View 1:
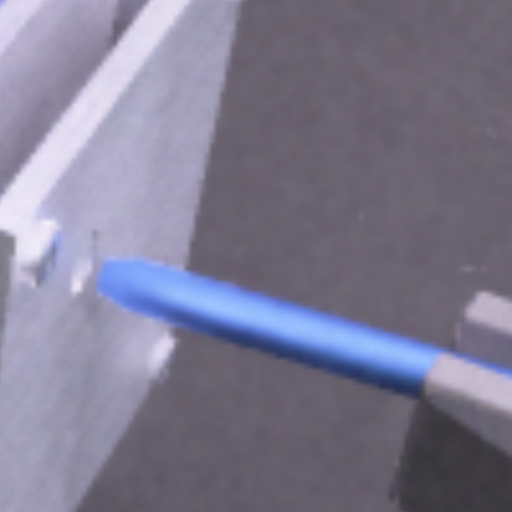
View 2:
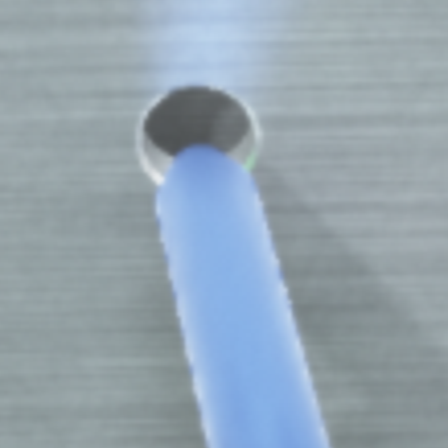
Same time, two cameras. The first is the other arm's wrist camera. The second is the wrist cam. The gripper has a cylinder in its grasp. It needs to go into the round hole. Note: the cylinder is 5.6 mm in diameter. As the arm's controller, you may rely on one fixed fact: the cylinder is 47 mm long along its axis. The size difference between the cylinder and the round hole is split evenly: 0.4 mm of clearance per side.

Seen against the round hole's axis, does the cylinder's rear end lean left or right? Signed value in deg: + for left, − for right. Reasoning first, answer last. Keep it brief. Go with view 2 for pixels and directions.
Tip at [199, 171]
20 mm back along its center line: [248, 365]
If it were straight, that would be at [208, 359]
The difference has a component of 39.7 px right
At about 20.05 px/mm, that's 39.7 / 20.05 = 2.0 mm
Its rear end leans asin(2.0 / 20) = 6° that way, so its tip points left
Final answer: -6
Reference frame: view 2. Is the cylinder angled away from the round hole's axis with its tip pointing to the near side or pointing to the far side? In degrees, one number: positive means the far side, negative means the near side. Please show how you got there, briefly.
Tip at [199, 171]
20 mm back along its center line: [248, 365]
If it were straight, that would be at [208, 359]
The difference has a component of 8.5 px to the far side
At about 17.07 px/mm, that's 8.5 / 17.07 = 0.5 mm
Its rear end leans asin(0.5 / 20) = 1° that way, so its tip points to the near side
Final answer: -1
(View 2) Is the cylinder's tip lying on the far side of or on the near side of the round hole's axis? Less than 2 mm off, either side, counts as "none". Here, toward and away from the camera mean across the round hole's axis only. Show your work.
View 2: tip at [199, 171], round hole at [198, 140]
View 1: tip at [101, 274], round hole at [85, 261]
Let g be the gap along the axis, d the offset away from view 2's camera, and s the offset to the right in view 2
s ≈ 0.0 mm
In view 2 it looks 1.7 mm out along the axis: 0.46 g + 0.89 d = 1.7
In view 1 it looks 2.1 mm out along the axis: 0.98 g + 0.14 d + 0.17 s = 2.1
Solving: g = 2.0 mm, d = 0.9 mm
Final answer: none
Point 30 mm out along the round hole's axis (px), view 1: [358, 358]
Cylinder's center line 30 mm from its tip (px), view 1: [381, 359]
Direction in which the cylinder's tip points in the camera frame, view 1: [-0.94, -0.31, 0.15]
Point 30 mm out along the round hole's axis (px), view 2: [211, 432]
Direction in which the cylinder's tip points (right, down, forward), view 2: [-0.15, -0.57, 0.81]
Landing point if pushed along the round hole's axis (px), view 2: [198, 154]
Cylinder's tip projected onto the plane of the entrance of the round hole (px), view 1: [84, 268]
